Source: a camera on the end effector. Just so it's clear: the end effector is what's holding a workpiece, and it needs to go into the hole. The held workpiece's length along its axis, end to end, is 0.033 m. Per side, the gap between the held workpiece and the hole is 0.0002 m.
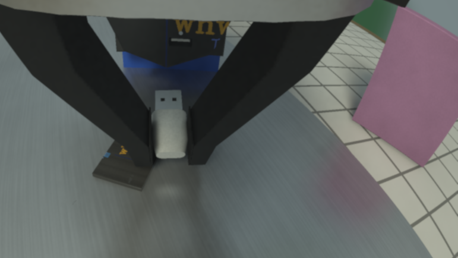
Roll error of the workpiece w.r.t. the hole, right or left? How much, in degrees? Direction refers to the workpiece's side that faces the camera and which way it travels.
0.0°
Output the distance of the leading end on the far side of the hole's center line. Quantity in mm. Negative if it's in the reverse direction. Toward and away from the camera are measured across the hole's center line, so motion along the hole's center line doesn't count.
15.9
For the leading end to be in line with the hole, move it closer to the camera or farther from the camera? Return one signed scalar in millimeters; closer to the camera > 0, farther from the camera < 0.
15.9
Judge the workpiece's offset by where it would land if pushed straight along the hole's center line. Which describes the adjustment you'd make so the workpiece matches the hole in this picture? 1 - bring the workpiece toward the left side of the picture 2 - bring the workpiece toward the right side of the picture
2
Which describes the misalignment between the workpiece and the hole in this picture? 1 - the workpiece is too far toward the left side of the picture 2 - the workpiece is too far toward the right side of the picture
1
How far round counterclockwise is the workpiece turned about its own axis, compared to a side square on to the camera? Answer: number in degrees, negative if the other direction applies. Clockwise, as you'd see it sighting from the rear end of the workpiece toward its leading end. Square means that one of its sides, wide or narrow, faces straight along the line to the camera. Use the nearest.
-2.1
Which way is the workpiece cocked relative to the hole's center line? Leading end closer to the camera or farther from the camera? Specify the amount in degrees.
Closer, 17.6°
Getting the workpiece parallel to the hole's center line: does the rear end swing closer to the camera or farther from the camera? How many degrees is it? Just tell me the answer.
Closer, 17.6°
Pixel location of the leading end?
(168, 92)
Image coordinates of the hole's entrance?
(180, 42)
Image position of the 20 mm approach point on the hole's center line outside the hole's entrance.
(179, 58)
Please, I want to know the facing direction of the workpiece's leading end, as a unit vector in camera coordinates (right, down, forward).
[-0.04, -0.89, 0.45]
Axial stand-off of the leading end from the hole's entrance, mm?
25.5 mm
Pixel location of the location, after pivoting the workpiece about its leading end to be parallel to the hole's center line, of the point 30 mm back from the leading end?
(162, 135)
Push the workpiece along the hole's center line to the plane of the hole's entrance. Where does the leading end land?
(171, 67)
